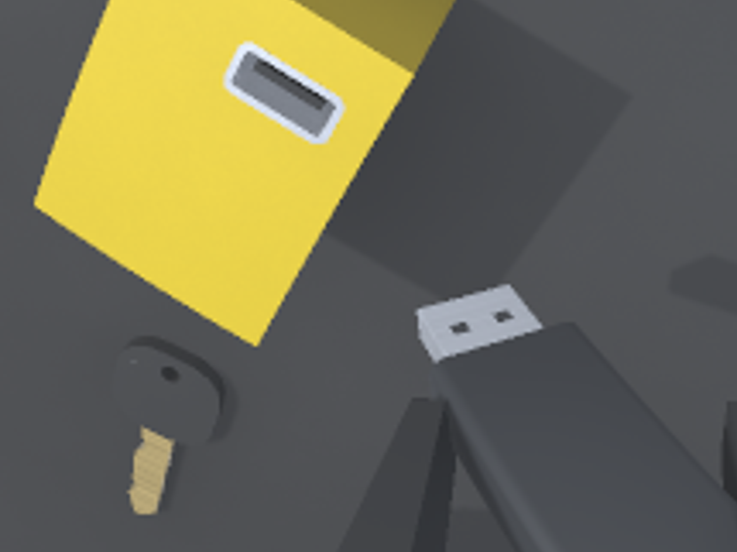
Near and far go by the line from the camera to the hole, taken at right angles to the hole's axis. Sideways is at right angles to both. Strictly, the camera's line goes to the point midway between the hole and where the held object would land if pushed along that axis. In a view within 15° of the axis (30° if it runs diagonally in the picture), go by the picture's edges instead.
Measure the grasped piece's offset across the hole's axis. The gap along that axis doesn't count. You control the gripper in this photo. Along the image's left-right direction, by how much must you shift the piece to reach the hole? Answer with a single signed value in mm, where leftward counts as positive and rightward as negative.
+31 mm
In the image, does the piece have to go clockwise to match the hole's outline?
Yes.
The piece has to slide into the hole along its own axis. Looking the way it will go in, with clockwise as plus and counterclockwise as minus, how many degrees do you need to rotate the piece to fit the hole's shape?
+33°
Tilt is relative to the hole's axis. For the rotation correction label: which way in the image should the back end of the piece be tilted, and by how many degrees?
Left, 26°
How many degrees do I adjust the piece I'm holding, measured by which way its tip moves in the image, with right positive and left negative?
26°
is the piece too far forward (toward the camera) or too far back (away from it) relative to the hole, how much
too far back, 13 mm
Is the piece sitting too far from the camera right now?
Yes
